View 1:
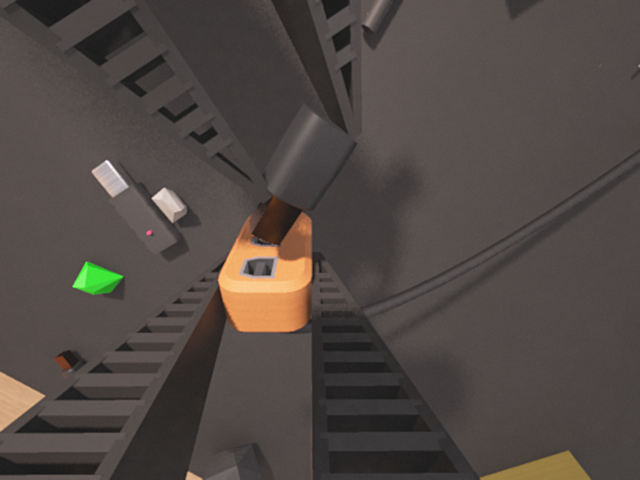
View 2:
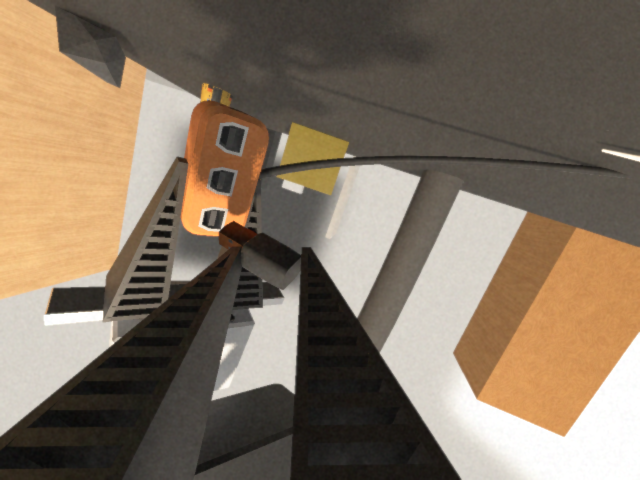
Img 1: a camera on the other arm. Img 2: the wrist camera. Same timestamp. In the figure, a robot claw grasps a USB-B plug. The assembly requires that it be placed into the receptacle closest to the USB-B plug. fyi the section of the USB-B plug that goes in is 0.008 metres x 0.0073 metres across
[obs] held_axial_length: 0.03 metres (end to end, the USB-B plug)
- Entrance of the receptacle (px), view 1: (259, 266)
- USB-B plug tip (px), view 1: (263, 232)
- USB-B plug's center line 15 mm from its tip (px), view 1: (293, 183)
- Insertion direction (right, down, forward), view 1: [-0.01, 0.86, 0.51]
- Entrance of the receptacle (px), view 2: (213, 219)
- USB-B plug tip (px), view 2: (225, 233)
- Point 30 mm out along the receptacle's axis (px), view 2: (236, 262)
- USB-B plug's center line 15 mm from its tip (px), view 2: (258, 252)
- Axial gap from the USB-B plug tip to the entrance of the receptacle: 11 mm
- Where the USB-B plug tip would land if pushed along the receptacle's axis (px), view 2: (218, 220)
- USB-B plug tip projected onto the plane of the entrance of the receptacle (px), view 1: (266, 267)
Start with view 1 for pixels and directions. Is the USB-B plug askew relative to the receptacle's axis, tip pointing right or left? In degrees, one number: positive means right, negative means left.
-32
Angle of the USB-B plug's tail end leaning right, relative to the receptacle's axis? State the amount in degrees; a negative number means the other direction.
32
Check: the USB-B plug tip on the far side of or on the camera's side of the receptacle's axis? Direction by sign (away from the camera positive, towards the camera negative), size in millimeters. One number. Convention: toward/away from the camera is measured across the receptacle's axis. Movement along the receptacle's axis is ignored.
-1
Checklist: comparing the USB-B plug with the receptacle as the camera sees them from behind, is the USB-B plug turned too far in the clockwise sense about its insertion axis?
No
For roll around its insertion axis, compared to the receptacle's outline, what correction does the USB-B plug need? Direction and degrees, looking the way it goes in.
Clockwise 17°
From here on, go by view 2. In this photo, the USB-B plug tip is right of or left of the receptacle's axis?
Right
